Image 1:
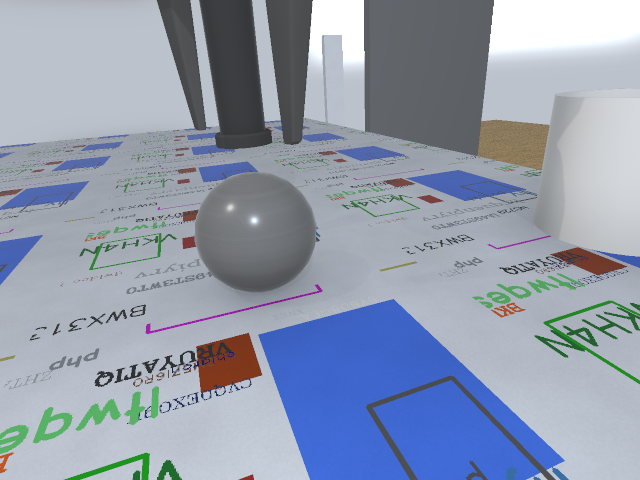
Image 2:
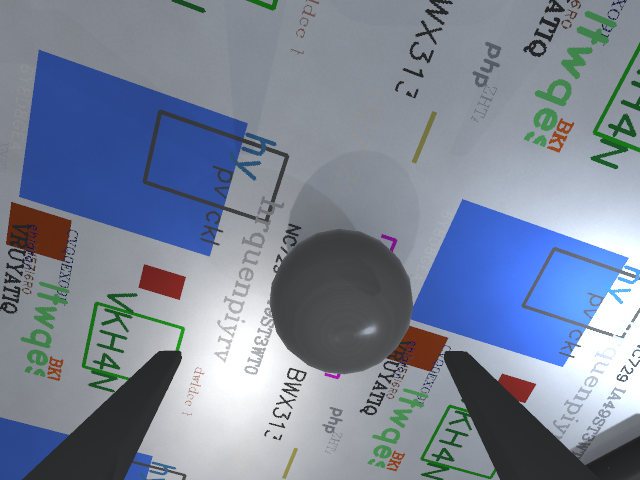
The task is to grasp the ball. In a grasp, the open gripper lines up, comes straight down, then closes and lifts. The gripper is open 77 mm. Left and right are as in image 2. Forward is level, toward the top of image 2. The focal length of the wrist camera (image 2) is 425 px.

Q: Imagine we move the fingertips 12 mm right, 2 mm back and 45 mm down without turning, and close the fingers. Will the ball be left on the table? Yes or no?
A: No

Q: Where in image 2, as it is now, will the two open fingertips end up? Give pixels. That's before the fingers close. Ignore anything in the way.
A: (247, 296) and (441, 296)

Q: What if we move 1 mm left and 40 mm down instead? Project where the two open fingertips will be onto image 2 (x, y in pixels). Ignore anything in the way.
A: (209, 295) and (410, 296)

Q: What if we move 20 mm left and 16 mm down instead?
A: (134, 328) and (369, 328)
